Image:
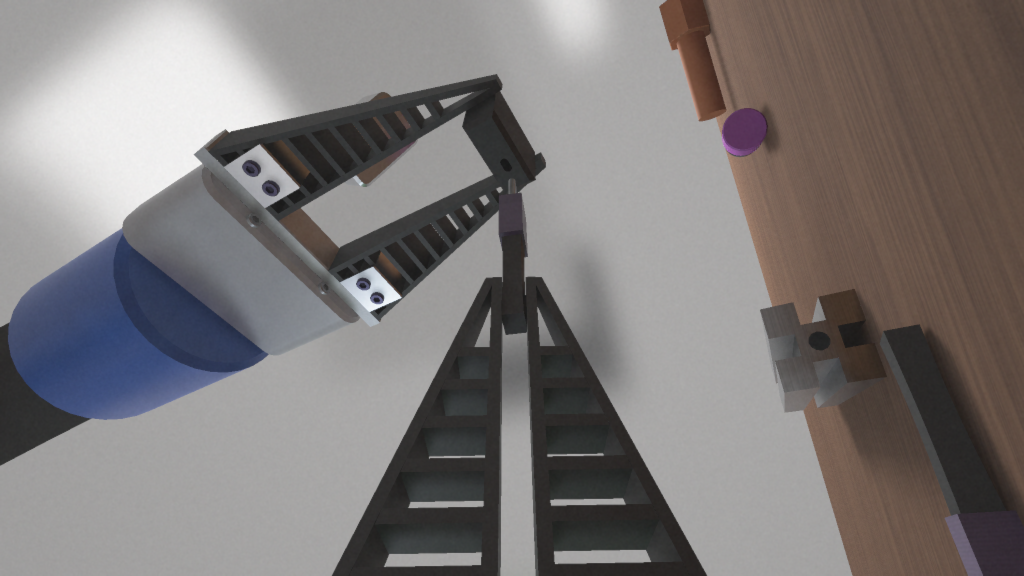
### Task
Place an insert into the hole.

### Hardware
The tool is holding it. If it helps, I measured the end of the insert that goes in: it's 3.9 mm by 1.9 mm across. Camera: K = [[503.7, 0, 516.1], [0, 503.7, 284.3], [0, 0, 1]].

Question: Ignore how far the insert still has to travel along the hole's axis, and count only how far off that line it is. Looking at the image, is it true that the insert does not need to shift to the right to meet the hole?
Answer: Yes

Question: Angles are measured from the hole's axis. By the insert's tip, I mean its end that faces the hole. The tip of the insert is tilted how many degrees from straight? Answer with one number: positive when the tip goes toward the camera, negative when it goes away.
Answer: +2.8°

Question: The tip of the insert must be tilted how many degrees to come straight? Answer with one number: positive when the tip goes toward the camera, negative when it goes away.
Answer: -2.8°

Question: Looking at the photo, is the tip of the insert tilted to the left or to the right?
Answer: To the left.

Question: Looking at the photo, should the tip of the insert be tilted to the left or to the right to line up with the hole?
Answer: To the right.

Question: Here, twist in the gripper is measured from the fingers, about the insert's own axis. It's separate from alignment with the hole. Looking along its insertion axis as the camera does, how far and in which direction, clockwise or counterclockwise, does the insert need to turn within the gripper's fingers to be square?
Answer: It needs to turn 8.4° clockwise in the fingers.

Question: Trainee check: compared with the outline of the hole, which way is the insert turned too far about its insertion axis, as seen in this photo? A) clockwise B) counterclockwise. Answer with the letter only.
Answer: A

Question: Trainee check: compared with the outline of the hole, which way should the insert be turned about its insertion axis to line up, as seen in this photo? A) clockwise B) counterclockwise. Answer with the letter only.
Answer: B
